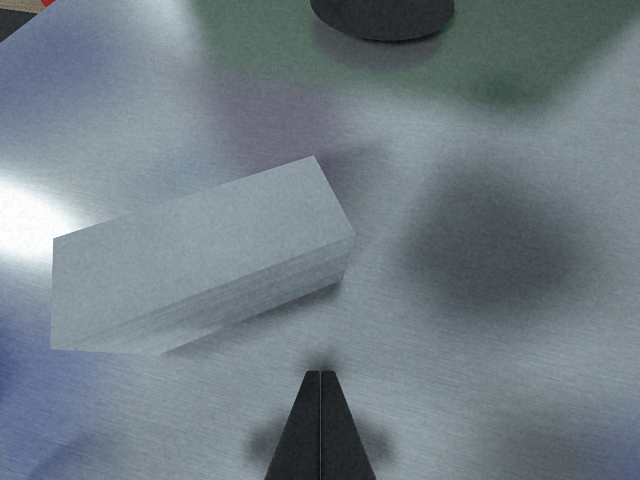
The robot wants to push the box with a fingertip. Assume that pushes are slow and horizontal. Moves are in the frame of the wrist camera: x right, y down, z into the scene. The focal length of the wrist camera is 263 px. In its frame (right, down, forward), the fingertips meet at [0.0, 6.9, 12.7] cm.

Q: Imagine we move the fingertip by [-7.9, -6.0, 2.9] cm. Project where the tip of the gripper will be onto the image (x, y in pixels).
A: [186, 254]

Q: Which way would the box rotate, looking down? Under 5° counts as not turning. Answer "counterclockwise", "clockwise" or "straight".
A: clockwise

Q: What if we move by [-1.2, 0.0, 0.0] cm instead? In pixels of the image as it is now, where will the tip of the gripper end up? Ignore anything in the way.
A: [295, 382]
